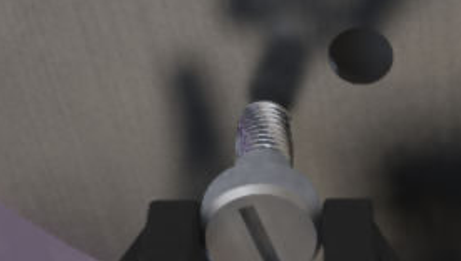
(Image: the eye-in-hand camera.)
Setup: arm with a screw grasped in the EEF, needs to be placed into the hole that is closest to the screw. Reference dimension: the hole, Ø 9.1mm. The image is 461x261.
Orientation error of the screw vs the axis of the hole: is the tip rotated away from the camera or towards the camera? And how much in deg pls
4 degrees away
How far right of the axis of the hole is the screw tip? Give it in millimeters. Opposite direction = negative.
-11.8
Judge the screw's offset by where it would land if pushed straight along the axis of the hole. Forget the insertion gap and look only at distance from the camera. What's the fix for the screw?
Move it toward the camera.
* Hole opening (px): (360, 56)
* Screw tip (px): (265, 123)
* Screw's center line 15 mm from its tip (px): (263, 183)
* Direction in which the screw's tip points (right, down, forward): [-0.03, -0.60, 0.80]
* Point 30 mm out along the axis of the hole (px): (348, 188)
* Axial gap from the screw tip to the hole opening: 3.3 mm
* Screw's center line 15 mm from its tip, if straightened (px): (251, 187)
